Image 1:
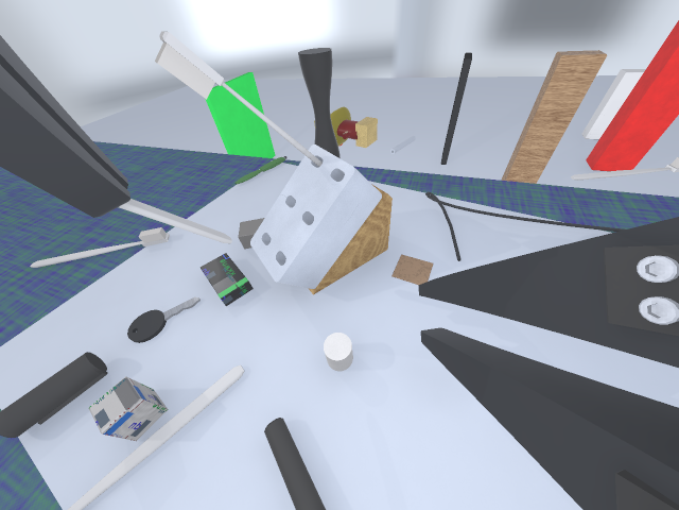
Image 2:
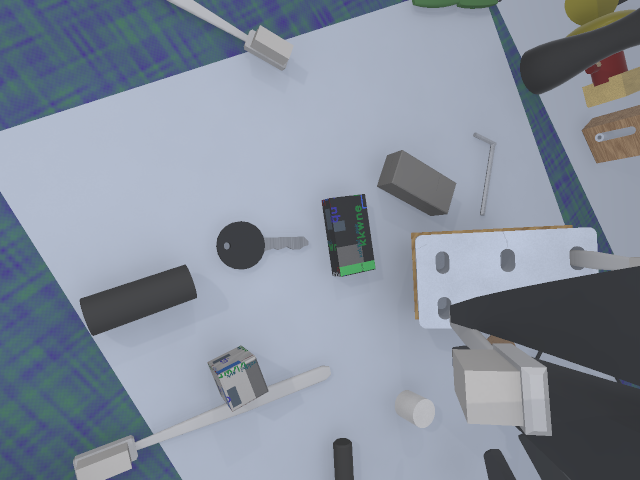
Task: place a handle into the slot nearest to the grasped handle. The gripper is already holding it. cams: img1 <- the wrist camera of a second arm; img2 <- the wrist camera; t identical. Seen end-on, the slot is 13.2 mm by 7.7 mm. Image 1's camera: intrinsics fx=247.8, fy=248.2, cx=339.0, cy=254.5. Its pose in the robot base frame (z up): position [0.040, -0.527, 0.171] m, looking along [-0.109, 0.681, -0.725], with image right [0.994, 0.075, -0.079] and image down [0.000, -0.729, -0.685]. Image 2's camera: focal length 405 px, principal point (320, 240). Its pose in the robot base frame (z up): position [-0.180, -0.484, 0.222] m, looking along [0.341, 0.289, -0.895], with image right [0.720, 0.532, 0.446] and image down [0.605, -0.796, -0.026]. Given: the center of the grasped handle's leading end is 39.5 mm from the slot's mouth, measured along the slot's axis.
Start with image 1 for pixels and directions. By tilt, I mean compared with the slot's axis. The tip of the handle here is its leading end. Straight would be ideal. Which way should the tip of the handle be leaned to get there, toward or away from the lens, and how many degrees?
Away from the lens, 4°
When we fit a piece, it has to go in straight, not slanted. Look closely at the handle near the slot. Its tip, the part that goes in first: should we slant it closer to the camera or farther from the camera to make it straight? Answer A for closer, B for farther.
B
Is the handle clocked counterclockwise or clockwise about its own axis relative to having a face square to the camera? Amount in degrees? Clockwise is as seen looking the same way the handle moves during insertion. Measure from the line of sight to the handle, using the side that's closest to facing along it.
Hard to tell from this view: somewhere between 39 deg clockwise and 7 deg clockwise. A closer look or another angle would help.
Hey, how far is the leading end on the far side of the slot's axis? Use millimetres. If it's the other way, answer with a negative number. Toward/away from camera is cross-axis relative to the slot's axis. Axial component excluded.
+1.6
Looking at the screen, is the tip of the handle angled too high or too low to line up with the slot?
Too low
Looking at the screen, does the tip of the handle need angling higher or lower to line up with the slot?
Higher
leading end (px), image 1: (230, 240)
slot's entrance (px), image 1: (280, 258)
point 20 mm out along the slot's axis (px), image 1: (257, 251)
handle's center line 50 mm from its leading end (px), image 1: (128, 204)
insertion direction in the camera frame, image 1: [0.58, 0.24, 0.78]
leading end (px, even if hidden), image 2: (452, 317)
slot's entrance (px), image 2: (444, 308)
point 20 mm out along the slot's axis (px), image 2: (447, 314)
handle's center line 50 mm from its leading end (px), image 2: (466, 331)
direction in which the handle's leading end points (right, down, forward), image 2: [0.21, 0.08, 0.97]
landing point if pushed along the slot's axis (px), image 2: (445, 304)
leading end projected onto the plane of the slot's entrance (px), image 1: (280, 255)
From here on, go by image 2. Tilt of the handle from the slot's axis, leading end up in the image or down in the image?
down
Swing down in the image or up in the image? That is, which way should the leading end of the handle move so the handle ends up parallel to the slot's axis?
up
